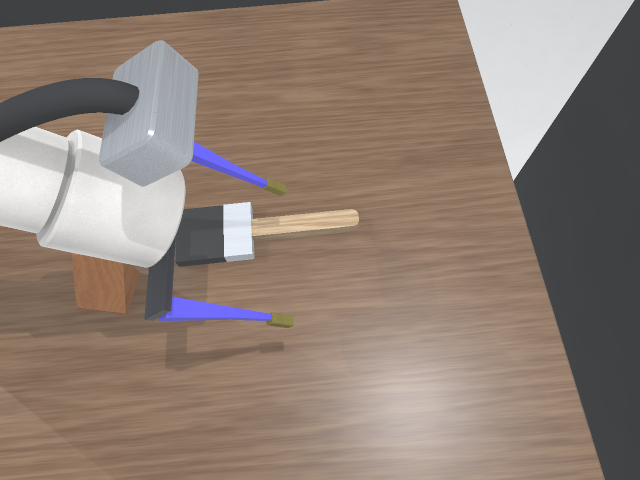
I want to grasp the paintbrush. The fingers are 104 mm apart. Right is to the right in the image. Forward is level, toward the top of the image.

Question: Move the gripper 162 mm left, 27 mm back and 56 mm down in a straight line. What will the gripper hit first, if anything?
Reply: Nothing
